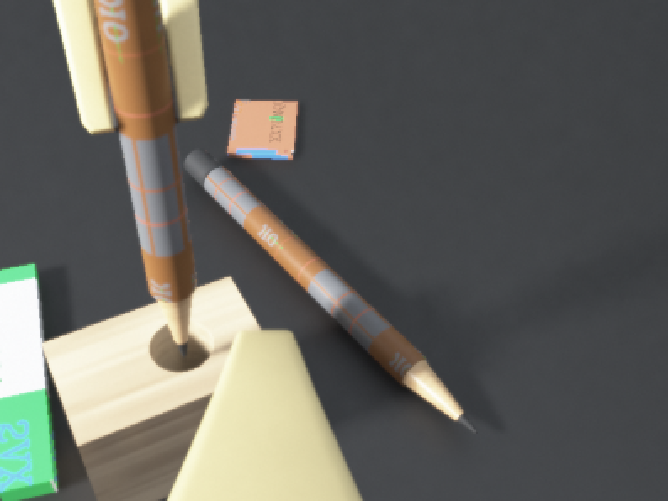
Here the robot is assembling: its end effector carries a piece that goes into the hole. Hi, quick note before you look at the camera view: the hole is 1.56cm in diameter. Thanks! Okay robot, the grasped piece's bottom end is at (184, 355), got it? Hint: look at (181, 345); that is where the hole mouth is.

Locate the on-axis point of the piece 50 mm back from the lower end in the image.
(157, 190)
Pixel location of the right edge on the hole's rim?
(213, 340)
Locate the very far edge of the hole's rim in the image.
(177, 320)
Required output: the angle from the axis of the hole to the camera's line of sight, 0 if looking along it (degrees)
38°
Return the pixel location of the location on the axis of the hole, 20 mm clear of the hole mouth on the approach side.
(172, 291)
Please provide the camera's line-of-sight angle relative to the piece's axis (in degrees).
39°
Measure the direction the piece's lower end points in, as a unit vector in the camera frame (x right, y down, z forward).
[0.03, 0.71, 0.71]
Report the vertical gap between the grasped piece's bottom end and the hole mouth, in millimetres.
3.1 mm
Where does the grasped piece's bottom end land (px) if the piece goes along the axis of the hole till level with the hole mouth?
(185, 363)
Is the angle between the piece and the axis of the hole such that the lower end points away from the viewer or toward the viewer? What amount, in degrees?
toward, 2°
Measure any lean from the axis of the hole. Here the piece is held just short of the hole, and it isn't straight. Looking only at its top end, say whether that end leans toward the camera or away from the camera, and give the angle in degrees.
Away from the camera, 2°
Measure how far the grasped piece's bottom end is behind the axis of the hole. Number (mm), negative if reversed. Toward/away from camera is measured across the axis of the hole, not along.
-5.3
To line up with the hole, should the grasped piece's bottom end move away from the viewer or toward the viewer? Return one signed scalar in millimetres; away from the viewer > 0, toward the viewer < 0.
+5.3
